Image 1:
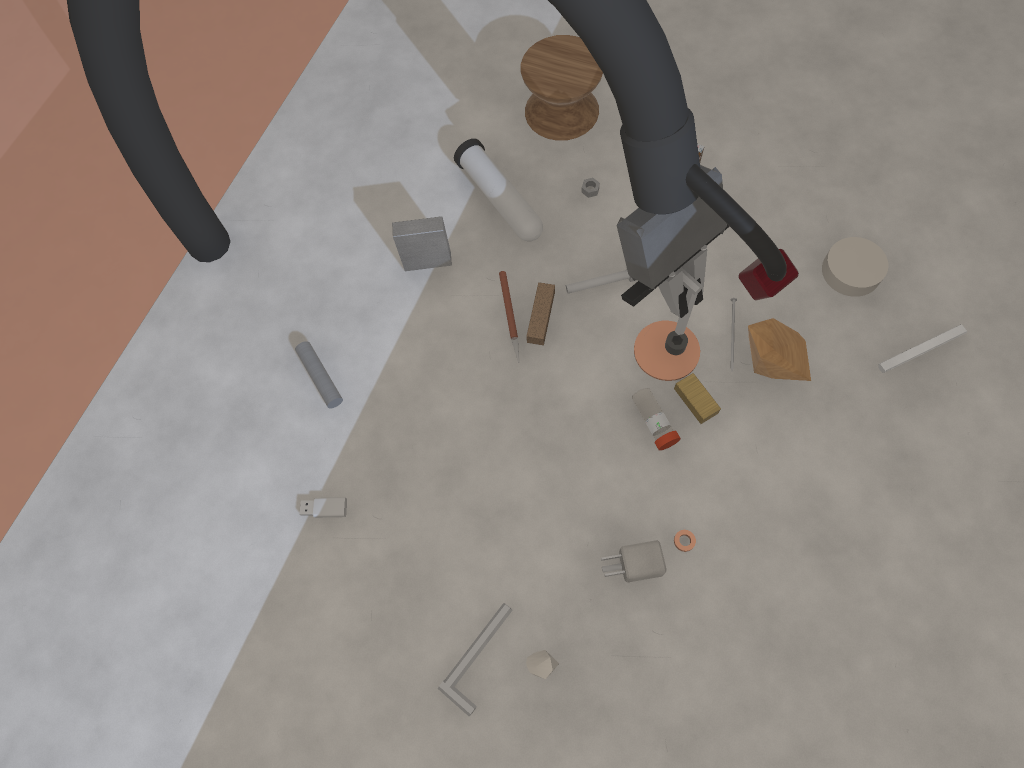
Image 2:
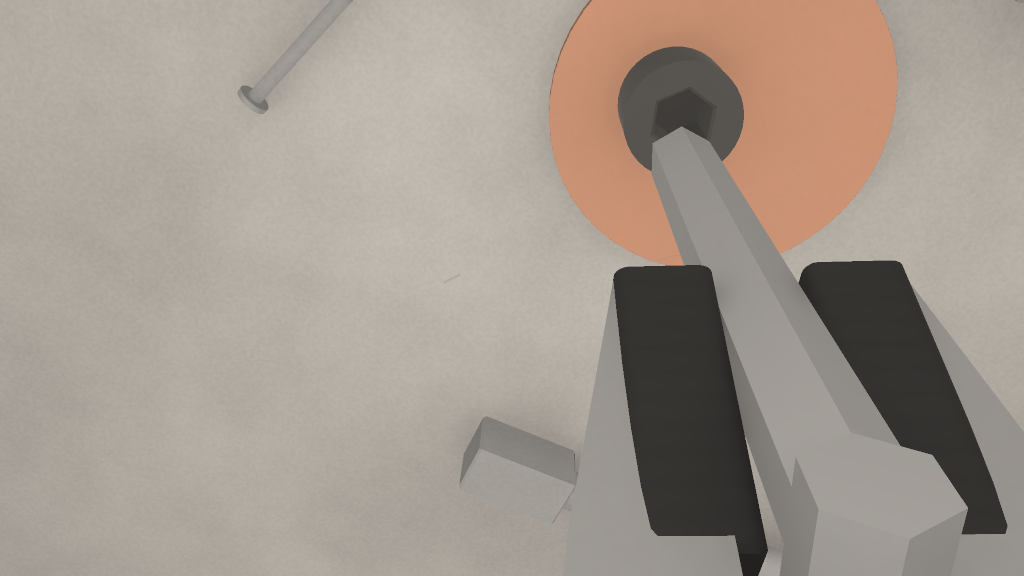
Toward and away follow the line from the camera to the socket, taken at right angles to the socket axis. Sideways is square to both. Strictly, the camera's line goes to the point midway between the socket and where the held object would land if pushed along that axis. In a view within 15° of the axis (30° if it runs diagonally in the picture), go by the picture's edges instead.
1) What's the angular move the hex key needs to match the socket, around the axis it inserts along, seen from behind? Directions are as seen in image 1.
8 degrees clockwise
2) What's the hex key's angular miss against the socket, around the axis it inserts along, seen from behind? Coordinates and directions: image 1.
8 degrees counterclockwise
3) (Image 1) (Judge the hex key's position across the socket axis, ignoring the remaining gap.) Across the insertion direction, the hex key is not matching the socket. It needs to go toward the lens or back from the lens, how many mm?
Toward the lens, 2.9 mm.
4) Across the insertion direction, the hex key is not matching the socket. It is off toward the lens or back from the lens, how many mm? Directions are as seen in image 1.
Back from the lens, 2.9 mm.
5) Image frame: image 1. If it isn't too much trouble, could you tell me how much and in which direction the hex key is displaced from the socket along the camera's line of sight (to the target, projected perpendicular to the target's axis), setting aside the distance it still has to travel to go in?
2.9 mm away from the camera
